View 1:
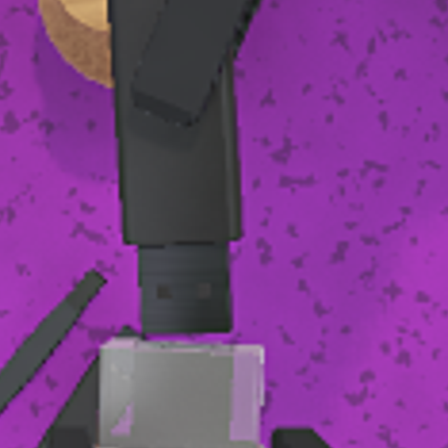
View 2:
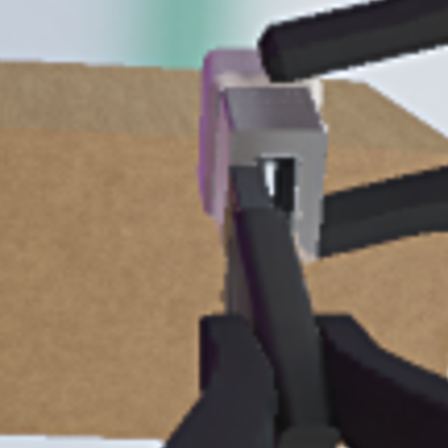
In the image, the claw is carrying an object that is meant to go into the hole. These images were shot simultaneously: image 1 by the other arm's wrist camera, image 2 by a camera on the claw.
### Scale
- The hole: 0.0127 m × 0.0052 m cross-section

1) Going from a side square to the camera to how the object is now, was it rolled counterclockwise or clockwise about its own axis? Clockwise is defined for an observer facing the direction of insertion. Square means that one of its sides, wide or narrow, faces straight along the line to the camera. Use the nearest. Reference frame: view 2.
Clockwise

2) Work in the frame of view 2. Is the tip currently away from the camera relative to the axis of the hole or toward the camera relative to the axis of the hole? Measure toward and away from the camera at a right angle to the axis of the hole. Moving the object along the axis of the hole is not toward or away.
Toward

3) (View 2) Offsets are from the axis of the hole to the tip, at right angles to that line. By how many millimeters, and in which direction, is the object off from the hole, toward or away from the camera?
1.3 mm toward the camera

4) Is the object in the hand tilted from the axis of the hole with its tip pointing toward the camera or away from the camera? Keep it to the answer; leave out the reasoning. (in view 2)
Toward

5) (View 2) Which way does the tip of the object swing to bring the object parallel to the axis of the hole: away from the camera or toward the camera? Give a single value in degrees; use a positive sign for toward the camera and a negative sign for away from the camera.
-4.7

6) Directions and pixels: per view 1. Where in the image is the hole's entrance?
(184, 346)

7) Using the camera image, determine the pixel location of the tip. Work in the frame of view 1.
(188, 332)

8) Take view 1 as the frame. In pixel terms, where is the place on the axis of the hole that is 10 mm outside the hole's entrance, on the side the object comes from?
(186, 269)

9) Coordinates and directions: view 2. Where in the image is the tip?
(241, 203)

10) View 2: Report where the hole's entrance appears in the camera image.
(275, 198)

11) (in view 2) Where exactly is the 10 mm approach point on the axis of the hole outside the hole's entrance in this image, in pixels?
(285, 237)

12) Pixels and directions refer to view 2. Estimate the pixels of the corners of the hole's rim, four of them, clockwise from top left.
(258, 156), (297, 156), (291, 238), (252, 239)

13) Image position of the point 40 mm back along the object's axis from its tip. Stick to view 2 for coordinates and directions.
(287, 405)

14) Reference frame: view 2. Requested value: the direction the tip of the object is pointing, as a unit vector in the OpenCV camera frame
[-0.03, -0.66, 0.75]

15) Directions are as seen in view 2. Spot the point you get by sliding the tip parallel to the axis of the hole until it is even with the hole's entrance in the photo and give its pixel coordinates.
(240, 198)

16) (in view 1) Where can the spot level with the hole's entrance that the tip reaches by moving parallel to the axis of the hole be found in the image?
(187, 343)
